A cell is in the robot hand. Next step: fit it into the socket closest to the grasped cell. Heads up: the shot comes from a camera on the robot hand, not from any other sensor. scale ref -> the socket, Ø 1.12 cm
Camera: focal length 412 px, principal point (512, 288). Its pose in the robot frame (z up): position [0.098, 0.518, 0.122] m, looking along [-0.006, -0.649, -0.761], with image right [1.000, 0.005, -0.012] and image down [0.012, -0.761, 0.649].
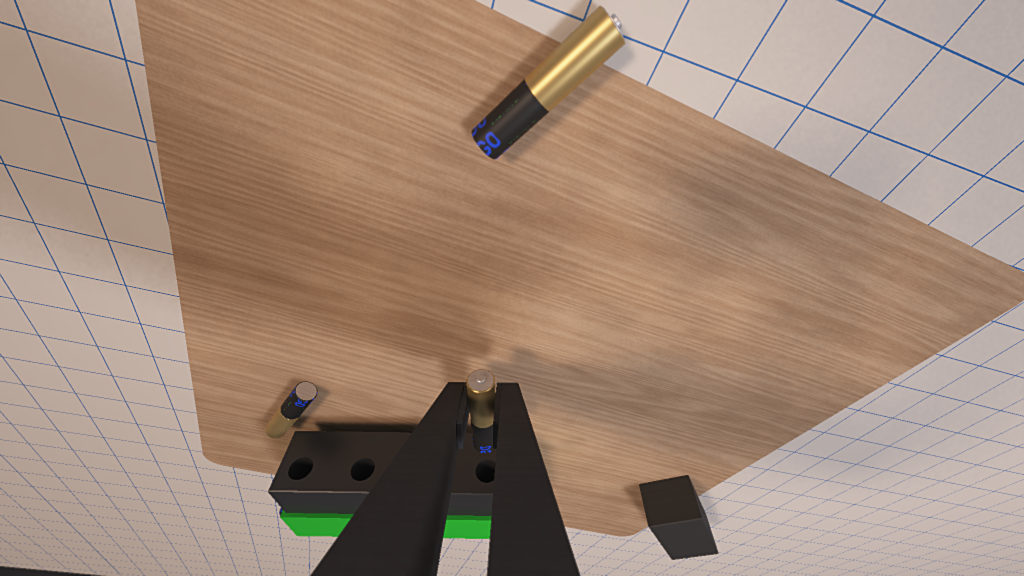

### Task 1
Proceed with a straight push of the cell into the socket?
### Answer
Yes. It's lined up and straight, so push it straight in.

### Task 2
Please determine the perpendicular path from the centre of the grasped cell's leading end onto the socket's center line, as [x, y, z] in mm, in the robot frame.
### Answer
[-0.1, 0.0, -0.3]

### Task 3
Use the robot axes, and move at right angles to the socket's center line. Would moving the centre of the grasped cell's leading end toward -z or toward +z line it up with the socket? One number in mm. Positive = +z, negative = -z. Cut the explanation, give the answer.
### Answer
-0.3

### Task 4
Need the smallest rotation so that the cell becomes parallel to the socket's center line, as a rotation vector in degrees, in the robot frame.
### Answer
[0, 0, 0]

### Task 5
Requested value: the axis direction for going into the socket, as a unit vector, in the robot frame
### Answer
[0.00, -1.00, 0.00]

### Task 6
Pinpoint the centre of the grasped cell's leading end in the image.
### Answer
(485, 442)

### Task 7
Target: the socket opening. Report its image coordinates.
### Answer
(487, 471)

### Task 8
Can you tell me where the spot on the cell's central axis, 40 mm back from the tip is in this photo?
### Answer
(481, 386)

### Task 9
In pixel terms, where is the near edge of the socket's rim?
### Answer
(487, 482)

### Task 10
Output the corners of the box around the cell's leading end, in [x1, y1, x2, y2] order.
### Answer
[473, 431, 496, 453]

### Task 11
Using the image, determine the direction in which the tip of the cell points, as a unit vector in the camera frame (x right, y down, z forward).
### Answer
[-0.01, 0.76, 0.65]

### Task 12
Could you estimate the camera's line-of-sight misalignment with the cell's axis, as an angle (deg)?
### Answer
29 deg

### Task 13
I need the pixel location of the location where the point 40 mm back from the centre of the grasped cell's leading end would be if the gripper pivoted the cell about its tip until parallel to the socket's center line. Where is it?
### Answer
(481, 386)

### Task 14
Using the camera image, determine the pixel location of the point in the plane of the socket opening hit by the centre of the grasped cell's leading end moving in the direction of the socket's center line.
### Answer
(487, 471)

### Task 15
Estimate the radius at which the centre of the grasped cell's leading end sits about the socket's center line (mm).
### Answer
0.3 mm
